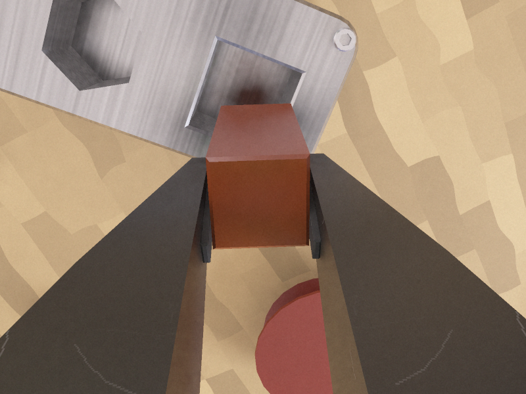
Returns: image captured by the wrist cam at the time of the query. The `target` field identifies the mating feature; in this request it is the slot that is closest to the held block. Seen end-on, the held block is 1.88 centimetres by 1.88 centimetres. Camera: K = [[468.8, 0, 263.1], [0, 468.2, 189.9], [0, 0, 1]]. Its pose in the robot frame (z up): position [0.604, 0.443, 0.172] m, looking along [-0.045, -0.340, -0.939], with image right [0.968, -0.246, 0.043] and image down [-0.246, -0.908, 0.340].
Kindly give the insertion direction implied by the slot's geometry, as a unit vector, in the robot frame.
[0.00, 0.00, -1.00]

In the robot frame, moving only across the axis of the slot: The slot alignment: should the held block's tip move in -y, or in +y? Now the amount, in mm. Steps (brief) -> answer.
Move right ≈ -3.3 mm, along [0.97, -0.25, 0.00]
Move down in the image ≈ -8.7 mm, along [-0.25, -0.97, 0.00]
y: -3.3 × -0.25 + -8.7 × -0.97 = 9.3 mm
Answer: 9.3 mm +y

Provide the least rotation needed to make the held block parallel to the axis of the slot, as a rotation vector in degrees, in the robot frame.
[-2, 2, 0]

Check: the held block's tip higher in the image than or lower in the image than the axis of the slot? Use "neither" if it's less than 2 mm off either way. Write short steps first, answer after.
Tip at (257, 137), slot at (244, 100)
Gap along the axis ≈ 10.8 mm
Pushed straight in, it lands at (256, 129)
Its miss has a component of 29.1 px down in the image
Scale that way ≈ 3.36 px/mm
Offset = 29.1 / 3.36 = 8.7 mm
Answer: Lower

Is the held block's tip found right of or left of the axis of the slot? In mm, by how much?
3.3 mm right

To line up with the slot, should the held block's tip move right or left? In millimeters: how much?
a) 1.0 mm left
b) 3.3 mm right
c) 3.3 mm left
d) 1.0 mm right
c

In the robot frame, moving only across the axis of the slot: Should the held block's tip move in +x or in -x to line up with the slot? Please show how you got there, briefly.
Move right ≈ -3.3 mm, along [0.97, -0.25, 0.00]
Move down in the image ≈ -8.7 mm, along [-0.25, -0.97, 0.00]
x: -3.3 × 0.97 + -8.7 × -0.25 = -1.0 mm
Answer: -x

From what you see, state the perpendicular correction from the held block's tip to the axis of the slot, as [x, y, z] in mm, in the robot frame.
[-1.1, 9.2, 0.0]

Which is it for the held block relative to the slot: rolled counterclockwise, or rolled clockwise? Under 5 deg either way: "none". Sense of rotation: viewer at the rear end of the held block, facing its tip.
Counterclockwise

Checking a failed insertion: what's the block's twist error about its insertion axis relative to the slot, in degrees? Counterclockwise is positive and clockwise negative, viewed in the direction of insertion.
23°

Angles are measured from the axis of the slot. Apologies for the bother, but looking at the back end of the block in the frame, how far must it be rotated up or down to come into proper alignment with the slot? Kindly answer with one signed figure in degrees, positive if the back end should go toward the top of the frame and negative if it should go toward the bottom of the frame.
+2°

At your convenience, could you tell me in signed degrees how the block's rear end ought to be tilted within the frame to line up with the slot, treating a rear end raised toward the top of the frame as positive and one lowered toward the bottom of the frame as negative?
+2°

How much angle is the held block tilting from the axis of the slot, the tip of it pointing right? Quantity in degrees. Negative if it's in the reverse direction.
1
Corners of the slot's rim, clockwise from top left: (217, 39), (302, 73), (269, 155), (188, 125)
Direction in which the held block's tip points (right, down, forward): [-0.02, -0.37, 0.93]
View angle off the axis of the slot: 9 deg
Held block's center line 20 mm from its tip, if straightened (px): (259, 157)
